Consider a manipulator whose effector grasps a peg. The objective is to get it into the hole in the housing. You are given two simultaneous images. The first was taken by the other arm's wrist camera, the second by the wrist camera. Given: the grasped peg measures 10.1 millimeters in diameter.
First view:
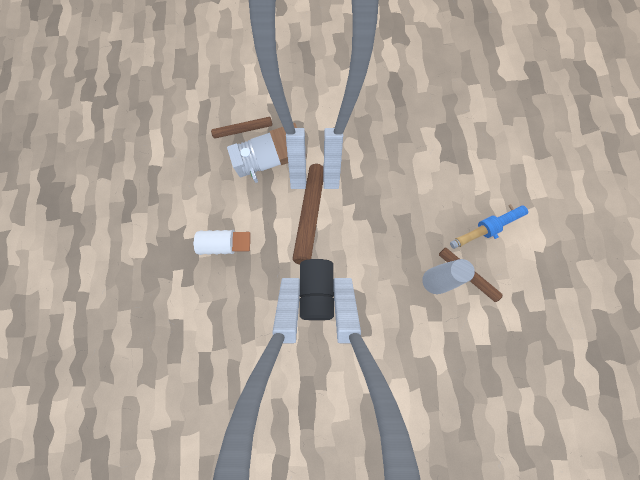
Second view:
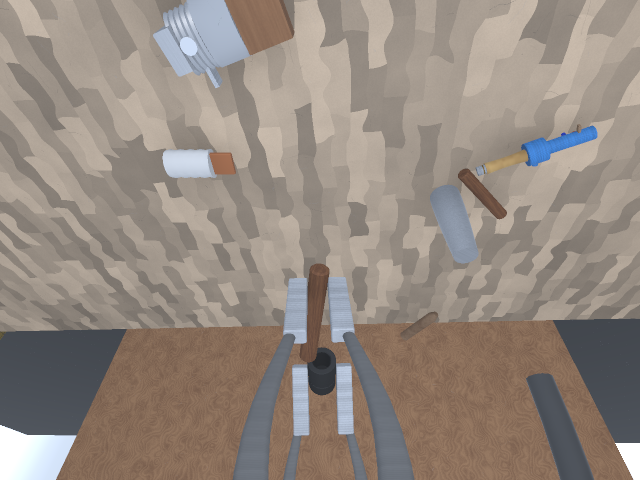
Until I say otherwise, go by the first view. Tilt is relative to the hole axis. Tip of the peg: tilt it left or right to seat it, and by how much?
Right by 8°
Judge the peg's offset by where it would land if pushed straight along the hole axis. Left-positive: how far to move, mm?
-8.2 mm
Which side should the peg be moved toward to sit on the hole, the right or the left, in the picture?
right
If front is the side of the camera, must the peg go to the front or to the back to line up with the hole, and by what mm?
To the front, 2.2 mm.
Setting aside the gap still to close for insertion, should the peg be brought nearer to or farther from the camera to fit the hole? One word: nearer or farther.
nearer
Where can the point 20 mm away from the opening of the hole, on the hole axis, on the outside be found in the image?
(316, 227)
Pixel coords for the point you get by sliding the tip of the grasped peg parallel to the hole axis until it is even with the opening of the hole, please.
(301, 263)
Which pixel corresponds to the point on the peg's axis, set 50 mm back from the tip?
(313, 187)
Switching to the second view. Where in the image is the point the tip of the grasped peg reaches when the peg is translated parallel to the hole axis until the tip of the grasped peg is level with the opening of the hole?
(307, 357)
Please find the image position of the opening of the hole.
(321, 360)
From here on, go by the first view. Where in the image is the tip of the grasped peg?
(301, 262)
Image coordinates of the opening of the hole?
(316, 262)
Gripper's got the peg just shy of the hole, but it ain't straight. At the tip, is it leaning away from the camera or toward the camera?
Toward
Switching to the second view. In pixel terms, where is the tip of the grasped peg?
(307, 356)
